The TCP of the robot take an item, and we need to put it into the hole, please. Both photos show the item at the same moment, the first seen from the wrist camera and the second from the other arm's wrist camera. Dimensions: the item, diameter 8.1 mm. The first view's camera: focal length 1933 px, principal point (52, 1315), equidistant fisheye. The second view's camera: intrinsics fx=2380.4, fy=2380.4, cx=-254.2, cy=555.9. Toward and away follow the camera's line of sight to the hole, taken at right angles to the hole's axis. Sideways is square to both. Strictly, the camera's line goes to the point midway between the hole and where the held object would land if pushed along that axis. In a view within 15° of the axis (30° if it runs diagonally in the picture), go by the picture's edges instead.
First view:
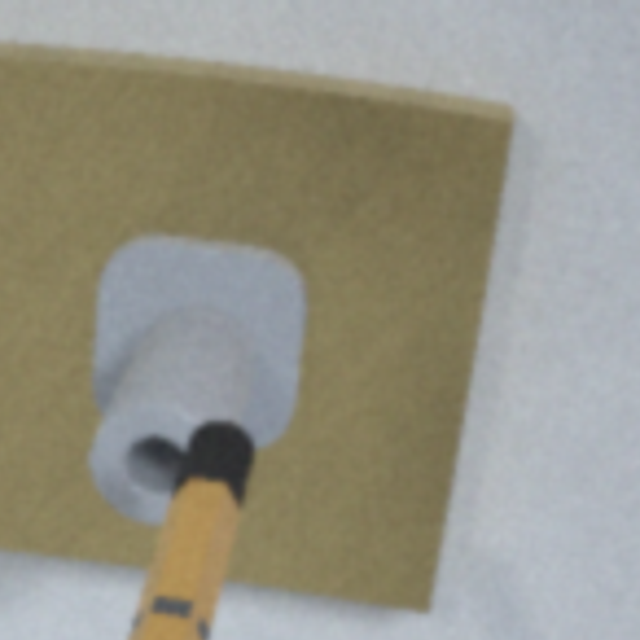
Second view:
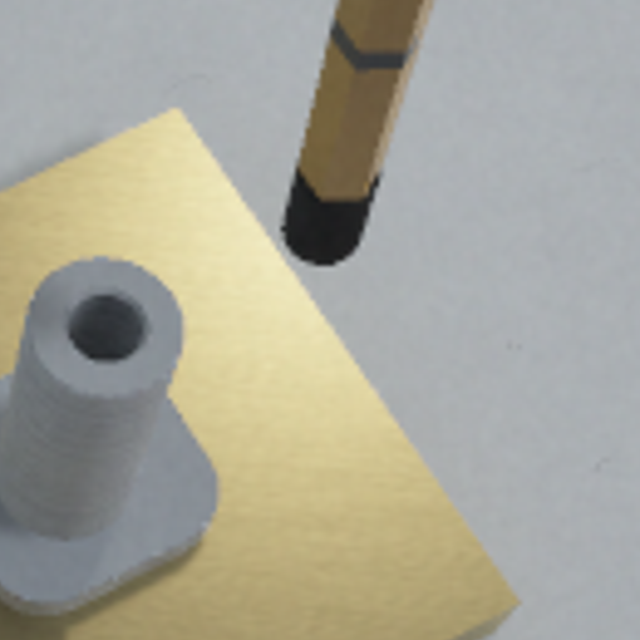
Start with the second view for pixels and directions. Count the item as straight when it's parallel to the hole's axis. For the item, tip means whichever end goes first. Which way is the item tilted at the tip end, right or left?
Right
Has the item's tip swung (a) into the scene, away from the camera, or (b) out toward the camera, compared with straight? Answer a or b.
a
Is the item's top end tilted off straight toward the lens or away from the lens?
Toward the lens, 4 degrees.
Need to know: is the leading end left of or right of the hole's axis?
Right
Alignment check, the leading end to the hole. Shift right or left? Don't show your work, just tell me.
Left
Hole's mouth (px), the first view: (156, 467)
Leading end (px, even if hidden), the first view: (222, 445)
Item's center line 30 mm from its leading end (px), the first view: (185, 577)
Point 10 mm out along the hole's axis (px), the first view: (144, 497)
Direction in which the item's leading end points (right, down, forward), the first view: [0.20, -0.81, 0.55]
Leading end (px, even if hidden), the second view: (320, 234)
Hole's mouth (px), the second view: (105, 325)
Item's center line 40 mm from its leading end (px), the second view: (377, 30)
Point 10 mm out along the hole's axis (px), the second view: (117, 284)
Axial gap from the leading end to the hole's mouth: 24.6 mm
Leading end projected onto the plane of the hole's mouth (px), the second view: (274, 341)
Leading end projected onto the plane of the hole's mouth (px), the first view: (245, 373)
